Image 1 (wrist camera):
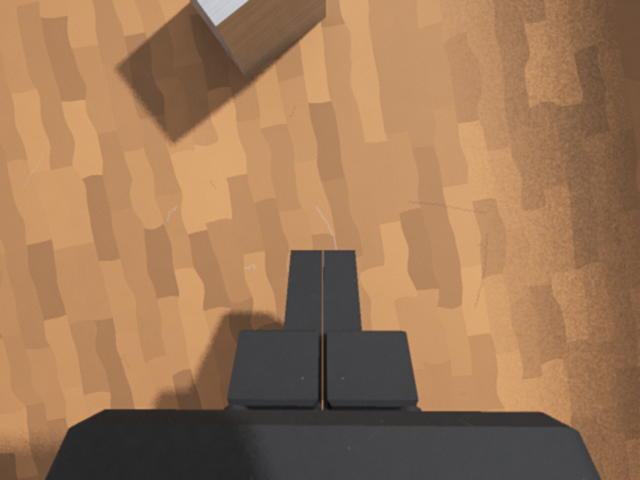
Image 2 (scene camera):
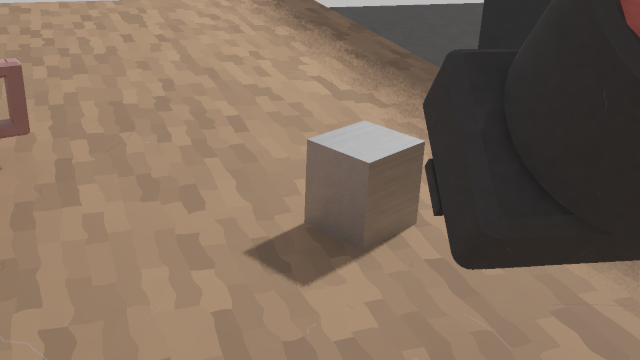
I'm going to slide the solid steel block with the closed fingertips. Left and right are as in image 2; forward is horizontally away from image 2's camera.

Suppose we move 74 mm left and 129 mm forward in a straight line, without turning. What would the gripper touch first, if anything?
The solid steel block
